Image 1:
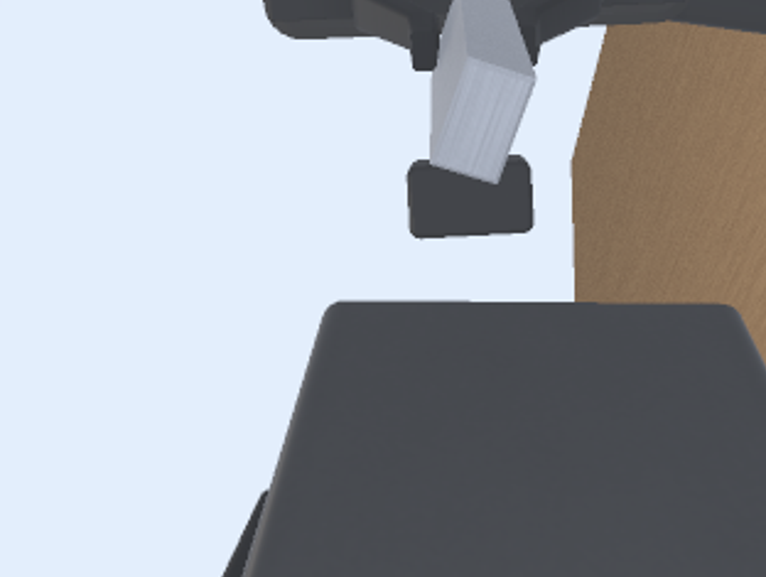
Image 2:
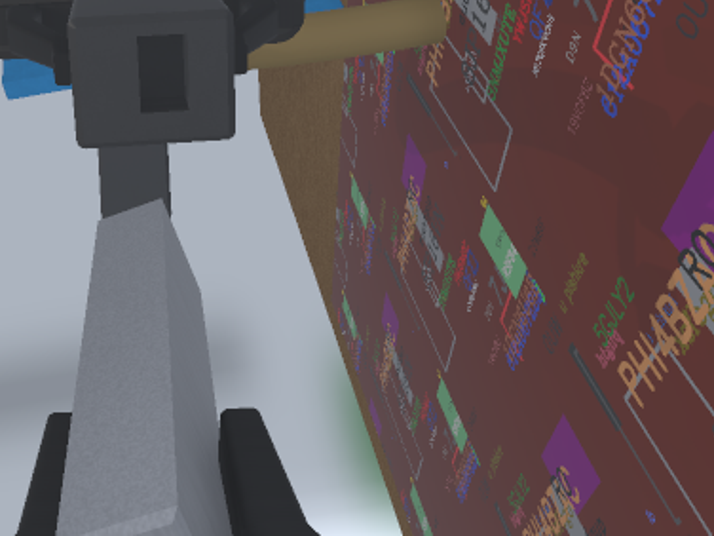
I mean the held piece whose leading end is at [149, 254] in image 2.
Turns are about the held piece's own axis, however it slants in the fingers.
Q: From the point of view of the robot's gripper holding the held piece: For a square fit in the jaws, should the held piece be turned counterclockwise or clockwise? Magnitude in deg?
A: clockwise, 21.9°

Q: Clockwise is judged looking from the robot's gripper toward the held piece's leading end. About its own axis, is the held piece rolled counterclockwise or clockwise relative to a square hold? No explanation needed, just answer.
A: counterclockwise
